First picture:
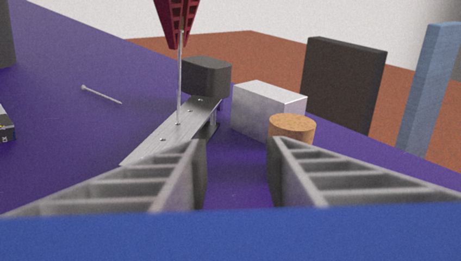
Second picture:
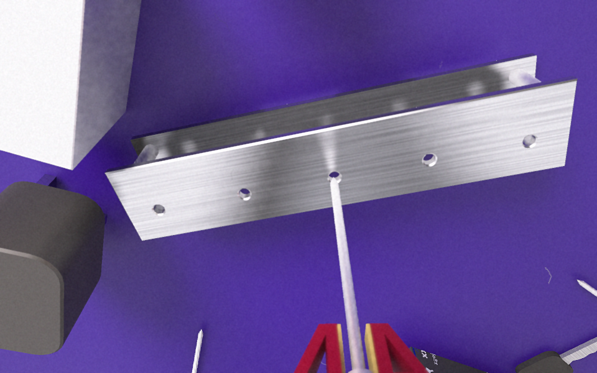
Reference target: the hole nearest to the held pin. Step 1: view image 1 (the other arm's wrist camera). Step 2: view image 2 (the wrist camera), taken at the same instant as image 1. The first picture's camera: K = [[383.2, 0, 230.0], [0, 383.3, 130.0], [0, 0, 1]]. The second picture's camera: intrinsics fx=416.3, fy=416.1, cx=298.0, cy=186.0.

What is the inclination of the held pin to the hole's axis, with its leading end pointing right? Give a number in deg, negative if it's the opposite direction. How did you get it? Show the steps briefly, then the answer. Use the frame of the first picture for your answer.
Leading end at (178, 123)
50 mm back along its center line: (179, 54)
If it were straight, that would be at (179, 54)
The difference has a component of 0.1 px left
At about 1.52 px/mm, that's 0.1 / 1.52 = 0.1 mm
Its tail end leans asin(0.1 / 50) = 0° that way
Answer: 0
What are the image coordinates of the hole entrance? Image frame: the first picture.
(177, 124)
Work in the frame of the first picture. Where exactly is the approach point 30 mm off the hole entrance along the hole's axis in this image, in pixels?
(178, 83)
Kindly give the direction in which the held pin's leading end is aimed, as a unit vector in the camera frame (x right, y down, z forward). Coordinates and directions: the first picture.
[-0.07, 0.91, 0.40]
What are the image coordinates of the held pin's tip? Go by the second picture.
(333, 177)
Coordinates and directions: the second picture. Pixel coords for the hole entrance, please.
(334, 177)
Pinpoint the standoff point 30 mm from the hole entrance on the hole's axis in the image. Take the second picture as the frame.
(343, 242)
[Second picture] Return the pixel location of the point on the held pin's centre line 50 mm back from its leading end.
(350, 308)
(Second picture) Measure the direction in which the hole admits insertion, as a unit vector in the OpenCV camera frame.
[0.00, -0.54, 0.84]
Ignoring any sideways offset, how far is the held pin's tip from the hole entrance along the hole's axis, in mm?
0.2 mm
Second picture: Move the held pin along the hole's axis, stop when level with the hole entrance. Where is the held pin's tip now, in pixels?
(333, 177)
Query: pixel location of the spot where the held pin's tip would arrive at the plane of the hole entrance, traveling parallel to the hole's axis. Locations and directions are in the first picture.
(178, 123)
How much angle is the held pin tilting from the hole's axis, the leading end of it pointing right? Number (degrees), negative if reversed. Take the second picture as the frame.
0
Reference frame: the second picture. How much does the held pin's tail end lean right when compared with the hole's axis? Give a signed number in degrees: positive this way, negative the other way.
0
